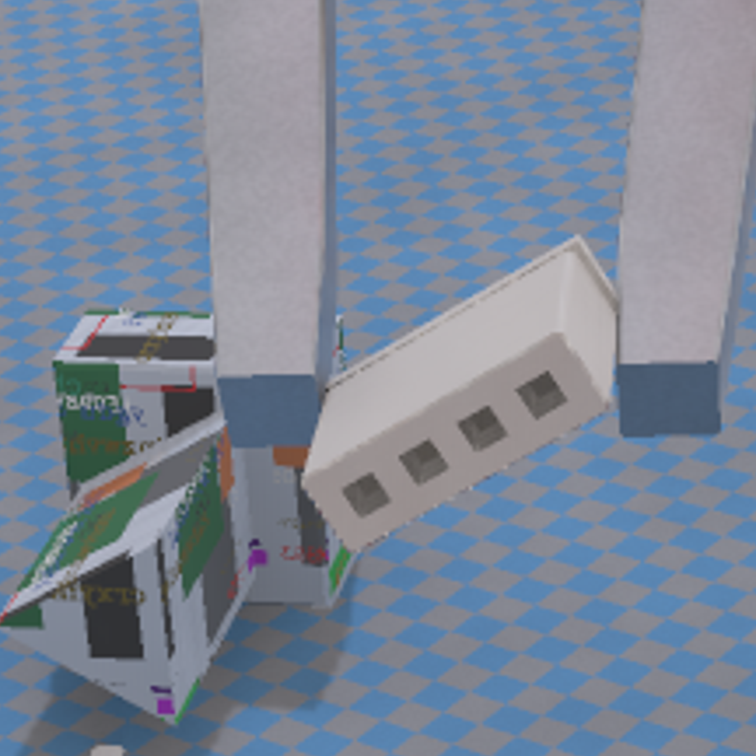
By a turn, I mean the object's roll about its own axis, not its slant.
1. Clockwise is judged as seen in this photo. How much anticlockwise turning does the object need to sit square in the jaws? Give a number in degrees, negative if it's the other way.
-30
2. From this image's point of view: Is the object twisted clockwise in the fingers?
no
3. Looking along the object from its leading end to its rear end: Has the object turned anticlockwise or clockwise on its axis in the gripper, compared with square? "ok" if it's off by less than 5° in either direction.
anticlockwise
